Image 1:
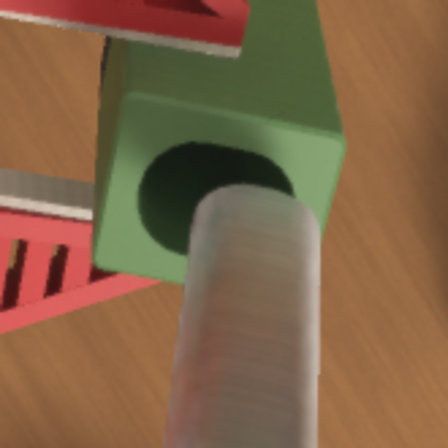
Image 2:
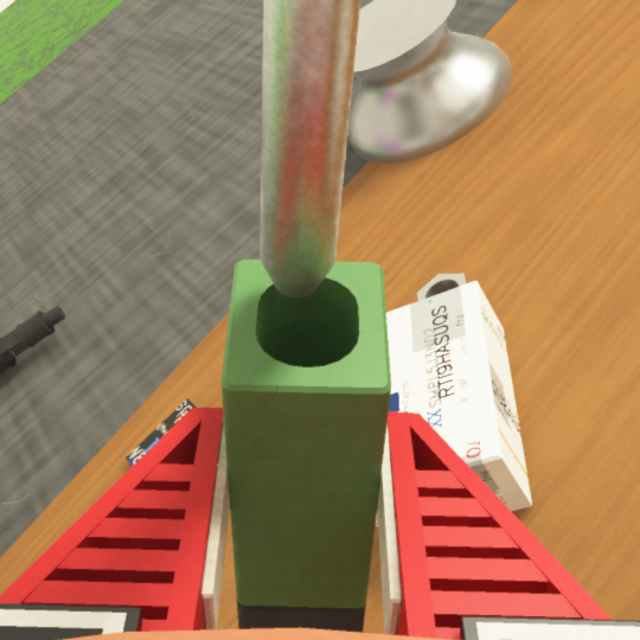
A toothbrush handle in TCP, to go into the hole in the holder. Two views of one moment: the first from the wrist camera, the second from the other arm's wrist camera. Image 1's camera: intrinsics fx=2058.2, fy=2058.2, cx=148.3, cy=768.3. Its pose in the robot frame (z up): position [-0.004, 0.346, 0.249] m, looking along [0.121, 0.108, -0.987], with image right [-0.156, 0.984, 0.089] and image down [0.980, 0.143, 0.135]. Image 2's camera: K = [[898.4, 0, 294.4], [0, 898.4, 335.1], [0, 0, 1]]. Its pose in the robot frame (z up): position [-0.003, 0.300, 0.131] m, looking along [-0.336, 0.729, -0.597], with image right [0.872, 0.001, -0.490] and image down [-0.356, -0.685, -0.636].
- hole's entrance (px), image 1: x=216, y=204
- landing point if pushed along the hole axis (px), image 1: x=256, y=197
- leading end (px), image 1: x=257, y=211

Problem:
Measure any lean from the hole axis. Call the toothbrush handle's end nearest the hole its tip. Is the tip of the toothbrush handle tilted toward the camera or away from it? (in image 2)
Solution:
away

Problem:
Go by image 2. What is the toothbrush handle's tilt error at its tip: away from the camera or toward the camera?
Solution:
The tip is off by 4° away from the camera.
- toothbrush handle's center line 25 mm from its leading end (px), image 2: x=310, y=28
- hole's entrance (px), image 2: x=307, y=318

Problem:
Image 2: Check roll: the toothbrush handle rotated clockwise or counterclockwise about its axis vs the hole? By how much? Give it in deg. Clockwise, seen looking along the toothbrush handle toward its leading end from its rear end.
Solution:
0°

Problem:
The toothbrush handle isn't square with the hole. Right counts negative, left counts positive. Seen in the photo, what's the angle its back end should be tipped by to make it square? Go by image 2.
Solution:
2°

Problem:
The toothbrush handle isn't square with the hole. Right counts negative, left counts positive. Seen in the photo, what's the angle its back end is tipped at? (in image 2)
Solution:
-2°

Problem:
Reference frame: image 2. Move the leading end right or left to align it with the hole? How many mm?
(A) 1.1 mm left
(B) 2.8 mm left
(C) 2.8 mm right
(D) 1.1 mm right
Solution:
D

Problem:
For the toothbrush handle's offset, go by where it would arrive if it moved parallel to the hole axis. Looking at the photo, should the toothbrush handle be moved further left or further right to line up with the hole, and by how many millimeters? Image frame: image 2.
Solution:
Further right, 1.1 mm

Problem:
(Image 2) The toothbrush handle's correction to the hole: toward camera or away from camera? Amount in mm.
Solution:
Toward camera, 3.0 mm.
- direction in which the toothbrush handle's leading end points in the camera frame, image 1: [0.07, -0.62, 0.78]
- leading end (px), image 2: x=296, y=275
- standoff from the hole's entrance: 2.8 mm
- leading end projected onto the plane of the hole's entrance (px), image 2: x=296, y=297
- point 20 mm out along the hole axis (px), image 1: x=223, y=310
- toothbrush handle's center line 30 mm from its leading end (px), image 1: x=244, y=391
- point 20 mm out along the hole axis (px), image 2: x=312, y=129
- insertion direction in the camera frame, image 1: [0.00, -0.60, 0.80]
